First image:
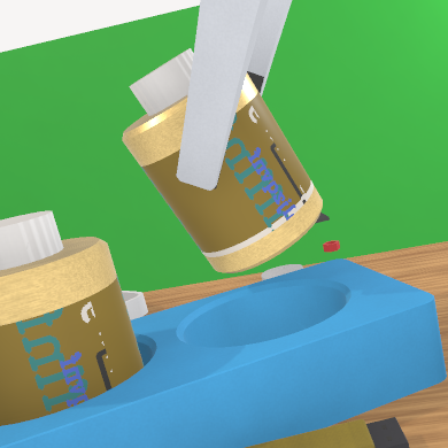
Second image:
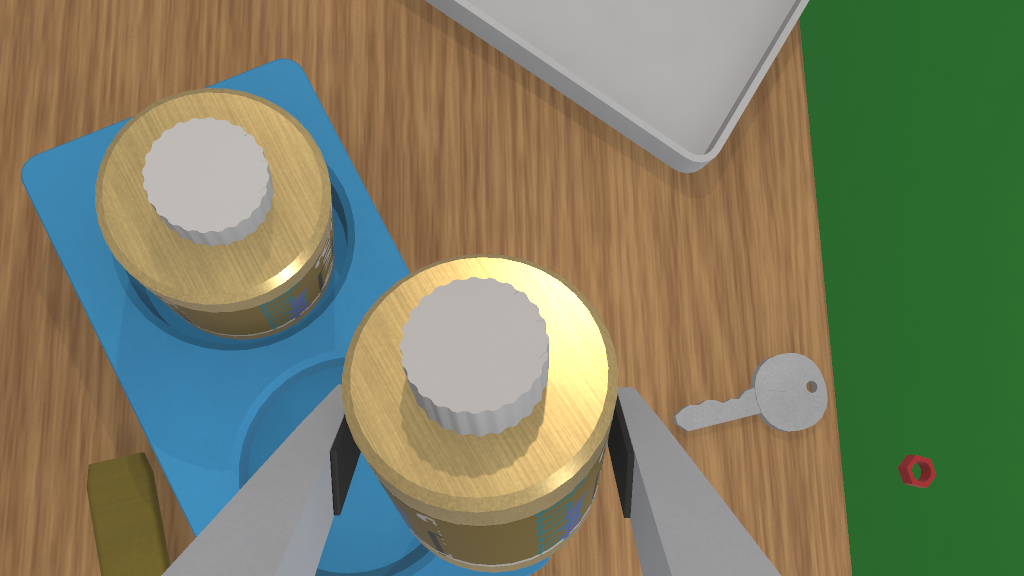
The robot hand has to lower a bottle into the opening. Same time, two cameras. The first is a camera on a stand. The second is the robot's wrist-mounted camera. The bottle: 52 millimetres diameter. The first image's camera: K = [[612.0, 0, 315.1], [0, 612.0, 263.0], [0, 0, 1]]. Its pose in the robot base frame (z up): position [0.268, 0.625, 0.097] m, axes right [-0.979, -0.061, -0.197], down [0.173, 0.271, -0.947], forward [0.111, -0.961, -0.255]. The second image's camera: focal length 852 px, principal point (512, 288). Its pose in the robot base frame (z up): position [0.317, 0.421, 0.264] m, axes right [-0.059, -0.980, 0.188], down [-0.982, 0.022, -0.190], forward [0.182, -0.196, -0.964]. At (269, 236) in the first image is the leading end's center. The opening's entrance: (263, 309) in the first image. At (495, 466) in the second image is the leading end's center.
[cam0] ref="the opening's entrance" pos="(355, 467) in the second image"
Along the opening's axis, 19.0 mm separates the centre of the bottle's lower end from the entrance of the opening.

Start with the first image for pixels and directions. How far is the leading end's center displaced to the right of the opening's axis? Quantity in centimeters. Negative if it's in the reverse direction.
0.84
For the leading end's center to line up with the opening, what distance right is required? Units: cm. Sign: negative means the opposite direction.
-0.84
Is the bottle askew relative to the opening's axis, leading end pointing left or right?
right
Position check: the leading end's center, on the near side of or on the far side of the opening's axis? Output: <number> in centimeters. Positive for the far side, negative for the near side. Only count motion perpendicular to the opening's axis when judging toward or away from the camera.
3.36
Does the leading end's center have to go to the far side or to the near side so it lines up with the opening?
near side
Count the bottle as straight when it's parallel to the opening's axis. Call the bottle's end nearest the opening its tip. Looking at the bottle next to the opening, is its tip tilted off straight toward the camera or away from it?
Its tip is tilted off away from the camera.
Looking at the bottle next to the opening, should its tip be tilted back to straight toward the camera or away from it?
Its tip should be tilted back toward the camera.
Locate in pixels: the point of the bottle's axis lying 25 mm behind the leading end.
(236, 185)
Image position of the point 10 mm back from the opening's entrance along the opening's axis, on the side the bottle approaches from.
(257, 283)
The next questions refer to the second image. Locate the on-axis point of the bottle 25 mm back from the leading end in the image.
(490, 435)
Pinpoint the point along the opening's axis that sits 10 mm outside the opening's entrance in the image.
(355, 468)
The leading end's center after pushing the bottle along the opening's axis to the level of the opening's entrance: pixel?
(483, 465)
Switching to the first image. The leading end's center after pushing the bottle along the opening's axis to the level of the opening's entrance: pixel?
(279, 279)
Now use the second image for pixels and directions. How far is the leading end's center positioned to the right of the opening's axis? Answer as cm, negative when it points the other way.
3.46
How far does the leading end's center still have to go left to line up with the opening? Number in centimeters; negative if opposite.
3.46
